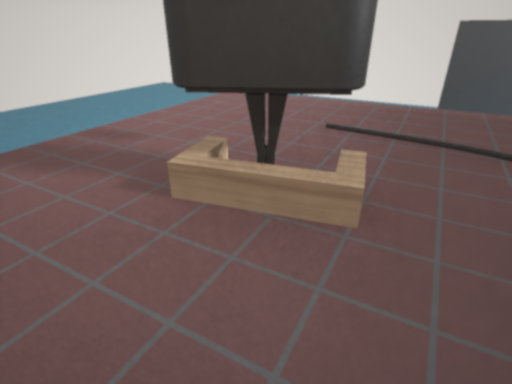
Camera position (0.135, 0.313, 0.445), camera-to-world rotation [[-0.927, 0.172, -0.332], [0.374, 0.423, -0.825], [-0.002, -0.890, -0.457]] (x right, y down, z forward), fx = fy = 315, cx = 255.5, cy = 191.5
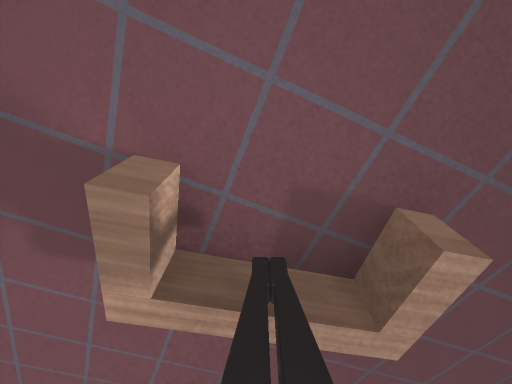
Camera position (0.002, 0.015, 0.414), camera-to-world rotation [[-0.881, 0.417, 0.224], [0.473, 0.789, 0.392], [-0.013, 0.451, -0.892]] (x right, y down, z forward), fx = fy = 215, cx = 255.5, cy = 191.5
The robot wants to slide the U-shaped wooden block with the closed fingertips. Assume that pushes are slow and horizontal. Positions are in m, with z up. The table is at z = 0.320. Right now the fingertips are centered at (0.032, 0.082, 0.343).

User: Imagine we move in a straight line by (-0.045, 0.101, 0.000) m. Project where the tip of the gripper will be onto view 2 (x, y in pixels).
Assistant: (415, 352)

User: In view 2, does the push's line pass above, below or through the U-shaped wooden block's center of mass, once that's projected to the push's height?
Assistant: Above it

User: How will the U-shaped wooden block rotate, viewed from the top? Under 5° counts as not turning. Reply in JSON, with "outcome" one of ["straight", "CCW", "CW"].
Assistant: {"outcome": "CW"}

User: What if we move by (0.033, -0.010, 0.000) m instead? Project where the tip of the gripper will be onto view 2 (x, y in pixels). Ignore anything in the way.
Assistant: (195, 276)

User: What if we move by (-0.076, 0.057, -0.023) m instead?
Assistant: (432, 255)

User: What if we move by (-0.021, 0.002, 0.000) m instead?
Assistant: (314, 253)

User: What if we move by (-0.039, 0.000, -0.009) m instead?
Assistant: (346, 220)
